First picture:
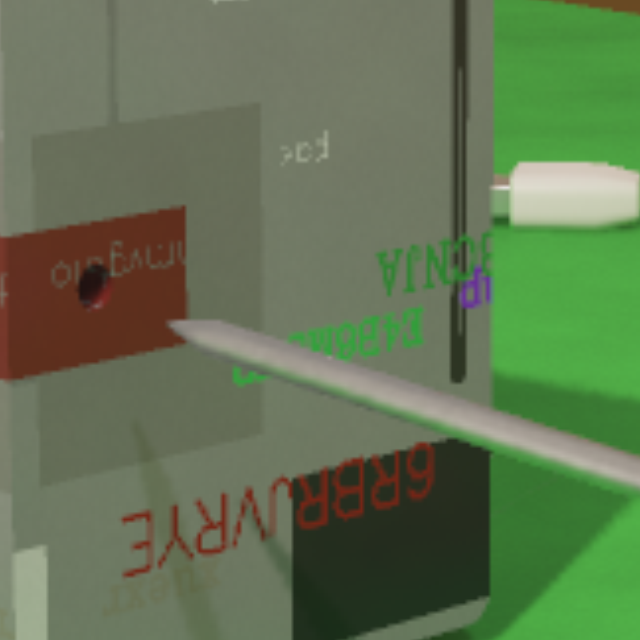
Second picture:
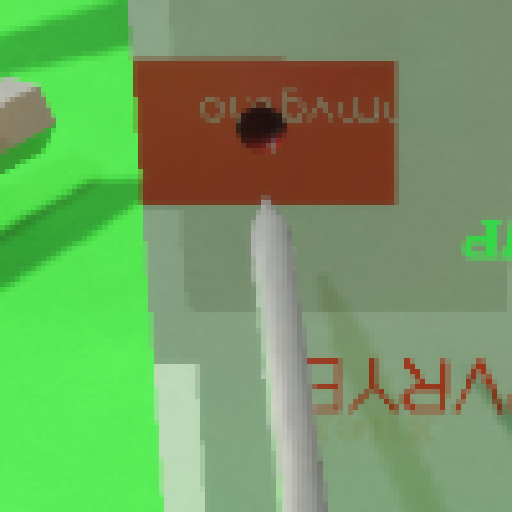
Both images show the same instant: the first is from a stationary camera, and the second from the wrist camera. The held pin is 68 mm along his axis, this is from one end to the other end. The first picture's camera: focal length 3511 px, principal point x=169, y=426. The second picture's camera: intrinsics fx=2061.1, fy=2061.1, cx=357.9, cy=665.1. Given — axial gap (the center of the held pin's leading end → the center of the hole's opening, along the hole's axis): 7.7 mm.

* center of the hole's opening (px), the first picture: x=95, y=287
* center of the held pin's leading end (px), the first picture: x=169, y=323
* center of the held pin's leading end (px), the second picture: x=266, y=200
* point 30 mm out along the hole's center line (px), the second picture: x=239, y=329

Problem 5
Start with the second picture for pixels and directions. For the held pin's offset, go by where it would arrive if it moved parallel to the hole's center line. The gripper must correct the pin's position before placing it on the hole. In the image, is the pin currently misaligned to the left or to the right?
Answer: To the right

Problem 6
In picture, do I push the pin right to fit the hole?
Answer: No
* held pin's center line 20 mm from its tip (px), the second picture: x=287, y=374

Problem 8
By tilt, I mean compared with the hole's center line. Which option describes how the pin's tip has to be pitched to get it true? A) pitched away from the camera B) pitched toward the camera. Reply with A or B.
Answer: A

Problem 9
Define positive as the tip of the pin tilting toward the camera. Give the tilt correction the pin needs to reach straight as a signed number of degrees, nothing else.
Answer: -7
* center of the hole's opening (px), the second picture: x=261, y=128
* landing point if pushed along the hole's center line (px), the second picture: x=271, y=154
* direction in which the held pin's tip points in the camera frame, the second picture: [-0.10, -0.72, 0.69]
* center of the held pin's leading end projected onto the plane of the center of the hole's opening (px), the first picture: x=101, y=310
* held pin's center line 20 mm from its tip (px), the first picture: x=373, y=390
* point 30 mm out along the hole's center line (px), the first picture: x=372, y=339

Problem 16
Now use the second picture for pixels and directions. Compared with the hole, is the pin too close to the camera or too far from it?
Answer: Too far

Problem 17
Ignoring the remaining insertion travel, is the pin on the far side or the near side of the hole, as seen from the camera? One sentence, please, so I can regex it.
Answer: It is on the far side.

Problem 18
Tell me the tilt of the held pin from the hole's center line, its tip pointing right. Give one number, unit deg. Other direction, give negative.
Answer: -7

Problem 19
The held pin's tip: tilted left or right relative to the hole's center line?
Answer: left

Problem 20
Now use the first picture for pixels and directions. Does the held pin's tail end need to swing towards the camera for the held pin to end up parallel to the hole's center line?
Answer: yes

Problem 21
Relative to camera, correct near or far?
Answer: Near
